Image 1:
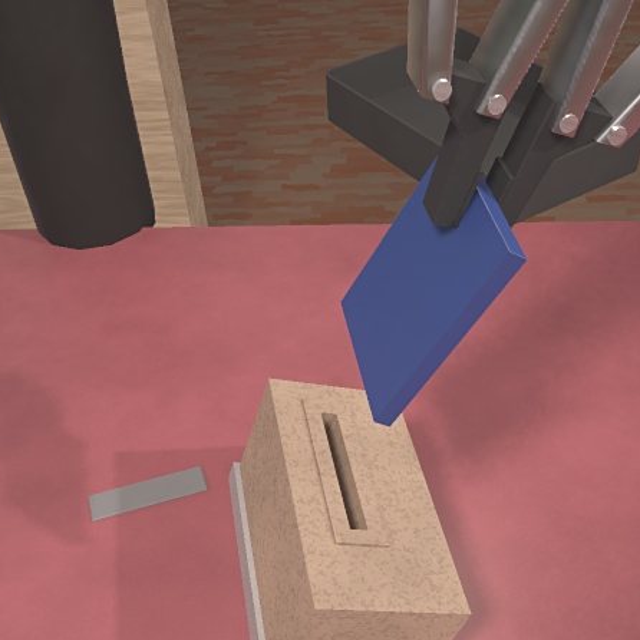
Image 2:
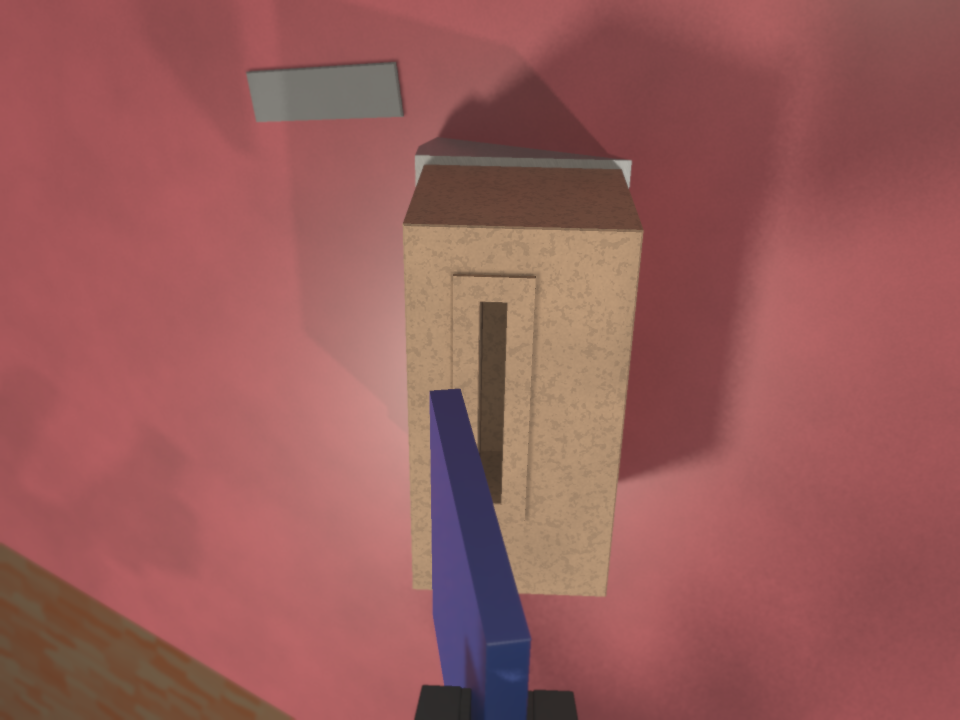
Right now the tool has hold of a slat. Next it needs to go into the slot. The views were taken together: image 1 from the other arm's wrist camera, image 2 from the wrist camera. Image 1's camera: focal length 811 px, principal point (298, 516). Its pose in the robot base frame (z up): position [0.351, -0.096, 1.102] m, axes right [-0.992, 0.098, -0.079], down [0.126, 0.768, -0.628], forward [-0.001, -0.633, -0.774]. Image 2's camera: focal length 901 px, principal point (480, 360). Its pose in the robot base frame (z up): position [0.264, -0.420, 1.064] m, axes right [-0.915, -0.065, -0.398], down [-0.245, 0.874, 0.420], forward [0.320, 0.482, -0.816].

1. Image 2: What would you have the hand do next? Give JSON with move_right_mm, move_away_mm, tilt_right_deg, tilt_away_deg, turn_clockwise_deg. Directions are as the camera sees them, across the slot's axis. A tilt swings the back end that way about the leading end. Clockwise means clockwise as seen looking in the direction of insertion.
{"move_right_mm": 8.4, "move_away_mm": 2.3, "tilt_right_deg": -12, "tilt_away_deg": -1, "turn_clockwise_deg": 0}
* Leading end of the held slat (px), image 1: (363, 361)
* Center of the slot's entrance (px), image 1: (343, 467)
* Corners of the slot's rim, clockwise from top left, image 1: (320, 411), (336, 413), (368, 529), (350, 528)
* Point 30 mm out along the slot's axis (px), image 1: (370, 407)
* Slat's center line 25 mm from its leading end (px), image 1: (406, 302)
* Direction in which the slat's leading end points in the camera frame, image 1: [-0.47, 0.59, 0.65]
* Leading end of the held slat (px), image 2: (445, 509)
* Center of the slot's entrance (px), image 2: (491, 409)
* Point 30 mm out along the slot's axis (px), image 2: (487, 476)
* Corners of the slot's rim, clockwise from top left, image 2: (479, 302), (507, 302), (501, 504), (476, 503)
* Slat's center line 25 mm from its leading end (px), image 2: (463, 594)
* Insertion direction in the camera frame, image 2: [0.04, -0.46, 0.89]
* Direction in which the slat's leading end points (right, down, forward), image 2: [-0.16, -0.49, 0.86]
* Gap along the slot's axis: 46.5 mm
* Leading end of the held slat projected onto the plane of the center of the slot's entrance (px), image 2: (459, 398)
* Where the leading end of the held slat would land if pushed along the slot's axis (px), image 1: (320, 459)
